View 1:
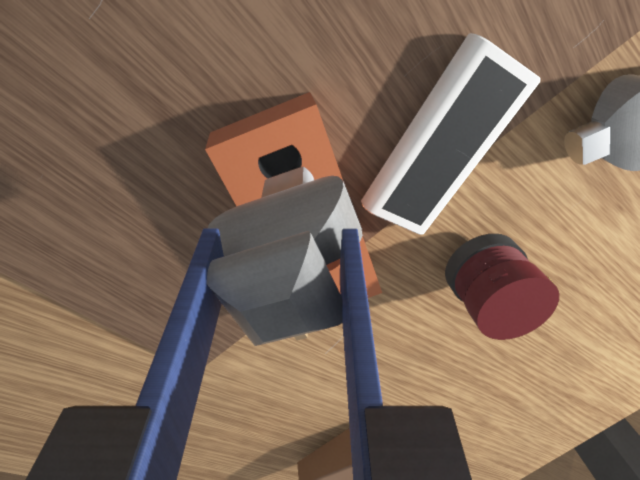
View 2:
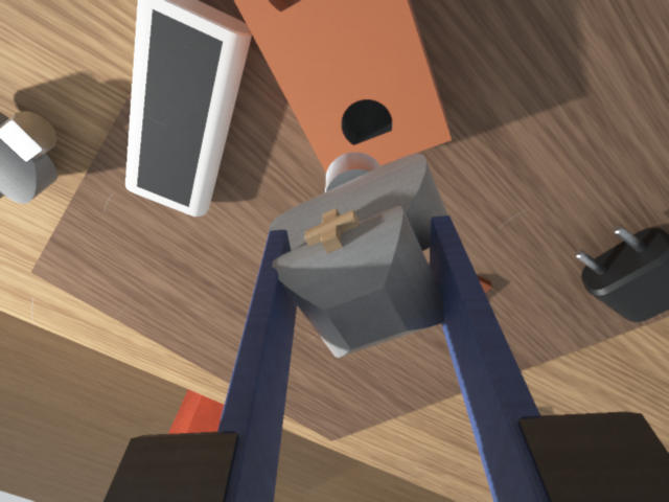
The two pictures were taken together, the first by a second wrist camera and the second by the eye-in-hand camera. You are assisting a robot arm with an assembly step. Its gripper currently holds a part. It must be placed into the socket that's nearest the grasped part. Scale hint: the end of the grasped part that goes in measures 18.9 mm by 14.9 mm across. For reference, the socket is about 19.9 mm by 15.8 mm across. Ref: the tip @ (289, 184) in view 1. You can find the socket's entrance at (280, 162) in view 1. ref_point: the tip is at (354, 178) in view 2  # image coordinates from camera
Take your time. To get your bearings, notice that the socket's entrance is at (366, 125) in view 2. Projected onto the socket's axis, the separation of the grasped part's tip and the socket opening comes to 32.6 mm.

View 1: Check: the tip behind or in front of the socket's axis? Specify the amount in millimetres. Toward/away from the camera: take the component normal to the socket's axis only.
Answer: in front, 4.2 mm
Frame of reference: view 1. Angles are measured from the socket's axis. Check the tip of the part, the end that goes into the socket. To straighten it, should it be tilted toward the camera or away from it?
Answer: Away from it
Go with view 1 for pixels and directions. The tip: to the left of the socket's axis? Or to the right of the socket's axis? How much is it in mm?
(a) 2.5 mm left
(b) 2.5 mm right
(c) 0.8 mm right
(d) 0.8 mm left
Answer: b
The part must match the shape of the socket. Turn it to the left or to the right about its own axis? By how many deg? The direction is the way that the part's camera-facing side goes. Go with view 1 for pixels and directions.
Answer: right, 2 deg
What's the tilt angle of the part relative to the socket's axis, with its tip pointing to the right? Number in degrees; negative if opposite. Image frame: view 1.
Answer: 8
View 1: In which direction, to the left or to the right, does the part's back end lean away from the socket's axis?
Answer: left
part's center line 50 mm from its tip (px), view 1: (280, 276)
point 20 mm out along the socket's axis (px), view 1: (282, 181)
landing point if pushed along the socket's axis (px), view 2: (361, 136)
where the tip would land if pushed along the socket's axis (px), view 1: (284, 152)
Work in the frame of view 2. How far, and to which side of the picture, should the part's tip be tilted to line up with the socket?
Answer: 6° to the right
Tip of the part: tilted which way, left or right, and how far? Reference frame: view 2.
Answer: 6° to the left
